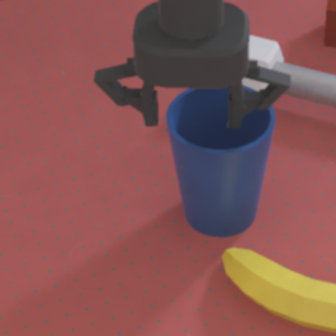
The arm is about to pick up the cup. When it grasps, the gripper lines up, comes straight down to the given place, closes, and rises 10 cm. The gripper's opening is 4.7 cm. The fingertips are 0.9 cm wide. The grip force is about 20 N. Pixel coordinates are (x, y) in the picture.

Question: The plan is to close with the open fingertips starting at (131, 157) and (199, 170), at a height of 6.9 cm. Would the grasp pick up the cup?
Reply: No
